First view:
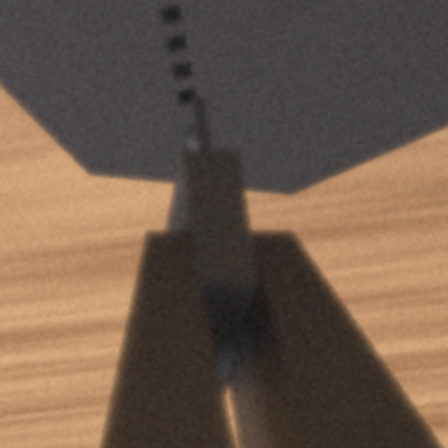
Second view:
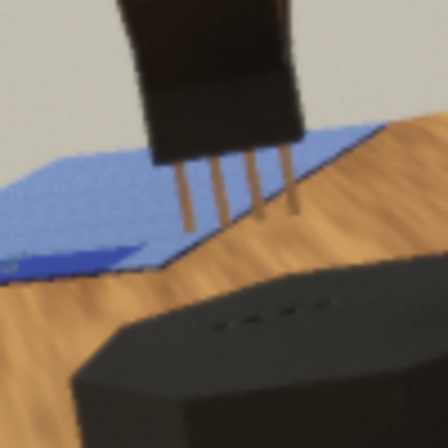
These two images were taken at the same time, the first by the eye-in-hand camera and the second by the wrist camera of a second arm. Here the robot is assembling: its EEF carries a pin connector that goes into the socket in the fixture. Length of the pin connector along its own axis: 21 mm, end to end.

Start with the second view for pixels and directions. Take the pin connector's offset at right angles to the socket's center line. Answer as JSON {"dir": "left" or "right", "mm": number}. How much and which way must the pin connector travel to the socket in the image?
{"dir": "right", "mm": 1.3}
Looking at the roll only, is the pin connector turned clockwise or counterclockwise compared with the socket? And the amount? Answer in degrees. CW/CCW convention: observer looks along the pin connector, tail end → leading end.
Clockwise, 16 degrees
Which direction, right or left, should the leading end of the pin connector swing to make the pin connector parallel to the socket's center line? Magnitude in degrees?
0 degrees
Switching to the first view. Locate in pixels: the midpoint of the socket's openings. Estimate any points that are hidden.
(180, 57)
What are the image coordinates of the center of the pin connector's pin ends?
(188, 144)
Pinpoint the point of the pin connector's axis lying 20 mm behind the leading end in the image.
(210, 331)
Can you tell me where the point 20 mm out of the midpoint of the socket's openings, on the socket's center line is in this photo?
(207, 225)
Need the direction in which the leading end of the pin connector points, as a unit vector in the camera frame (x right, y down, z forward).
[0.05, -0.73, 0.68]
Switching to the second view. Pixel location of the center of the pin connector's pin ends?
(243, 223)
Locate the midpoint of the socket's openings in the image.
(272, 315)
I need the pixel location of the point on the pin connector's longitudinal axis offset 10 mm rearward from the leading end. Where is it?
(225, 125)
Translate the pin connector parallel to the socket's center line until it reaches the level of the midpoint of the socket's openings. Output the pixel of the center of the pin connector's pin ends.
(259, 316)
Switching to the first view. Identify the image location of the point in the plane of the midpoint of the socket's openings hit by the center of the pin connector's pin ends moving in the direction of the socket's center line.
(176, 67)
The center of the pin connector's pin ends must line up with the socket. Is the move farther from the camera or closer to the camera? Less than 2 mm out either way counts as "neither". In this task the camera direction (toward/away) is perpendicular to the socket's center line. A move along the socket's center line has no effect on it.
neither
